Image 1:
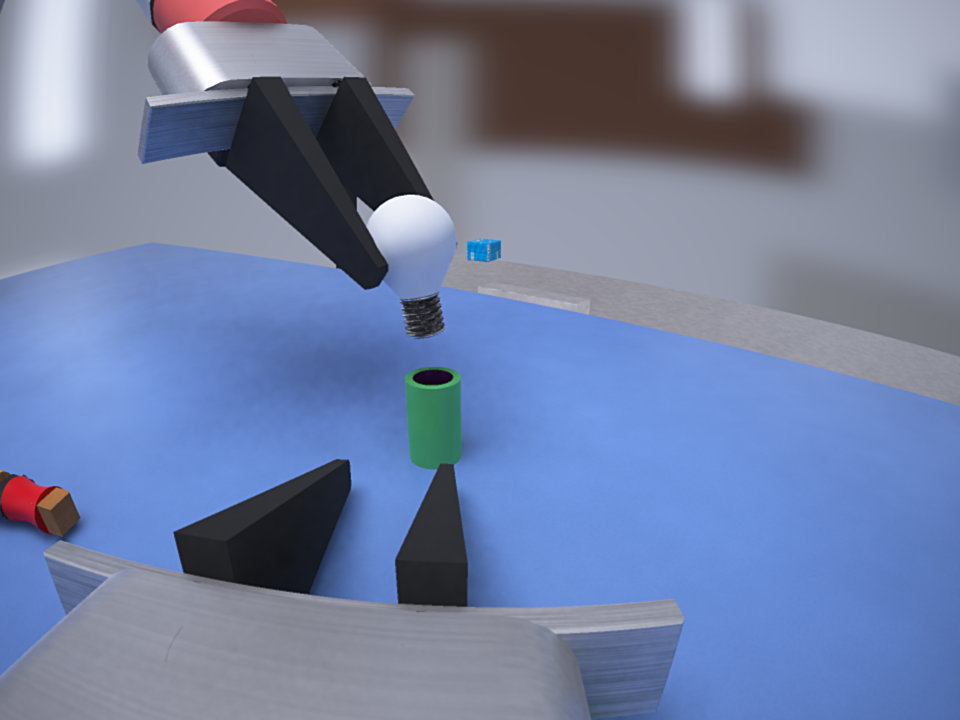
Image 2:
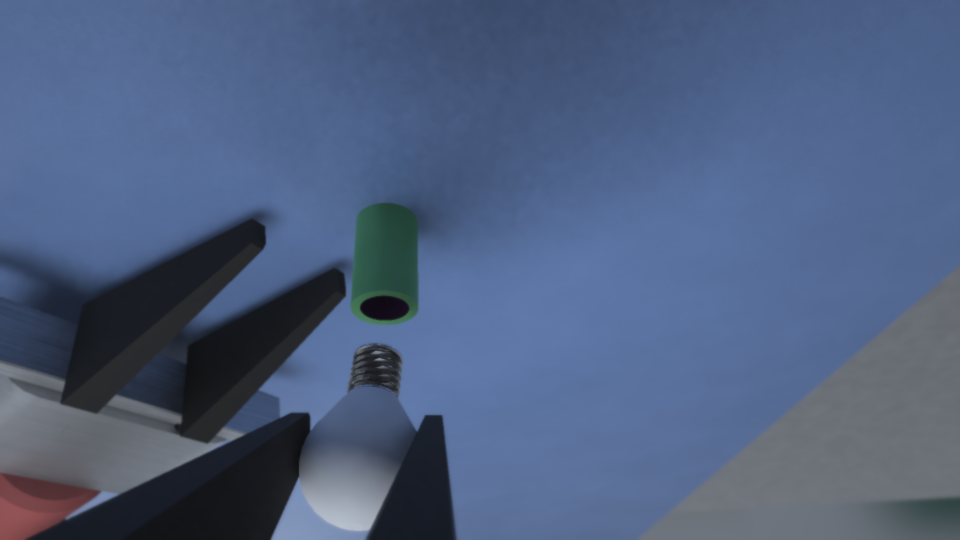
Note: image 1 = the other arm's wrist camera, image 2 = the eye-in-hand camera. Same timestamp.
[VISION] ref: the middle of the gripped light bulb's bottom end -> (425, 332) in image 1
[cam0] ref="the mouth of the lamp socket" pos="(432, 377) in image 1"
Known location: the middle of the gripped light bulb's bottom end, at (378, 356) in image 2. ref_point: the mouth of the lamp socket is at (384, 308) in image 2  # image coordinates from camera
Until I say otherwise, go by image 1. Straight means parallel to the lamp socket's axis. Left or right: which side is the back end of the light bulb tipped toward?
Left

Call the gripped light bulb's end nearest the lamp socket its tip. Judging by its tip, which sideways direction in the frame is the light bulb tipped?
Right

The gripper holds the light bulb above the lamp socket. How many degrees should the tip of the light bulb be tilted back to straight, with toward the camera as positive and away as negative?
-2°

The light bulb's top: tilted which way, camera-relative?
Away from the camera.
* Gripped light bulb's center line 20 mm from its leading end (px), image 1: (414, 266)
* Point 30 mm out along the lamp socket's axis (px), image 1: (430, 280)
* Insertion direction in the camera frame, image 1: [-0.01, 0.93, 0.36]
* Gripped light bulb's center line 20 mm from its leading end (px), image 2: (367, 432)
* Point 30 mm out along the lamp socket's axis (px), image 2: (381, 421)
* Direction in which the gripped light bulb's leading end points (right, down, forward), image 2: [0.02, -0.76, 0.65]
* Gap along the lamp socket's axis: 14.2 mm
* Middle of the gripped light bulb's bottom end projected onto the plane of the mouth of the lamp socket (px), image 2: (380, 305)
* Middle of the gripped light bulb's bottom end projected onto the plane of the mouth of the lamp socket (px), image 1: (427, 376)

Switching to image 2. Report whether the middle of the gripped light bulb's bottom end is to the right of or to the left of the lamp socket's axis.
Left

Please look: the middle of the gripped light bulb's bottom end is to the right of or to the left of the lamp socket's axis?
Left
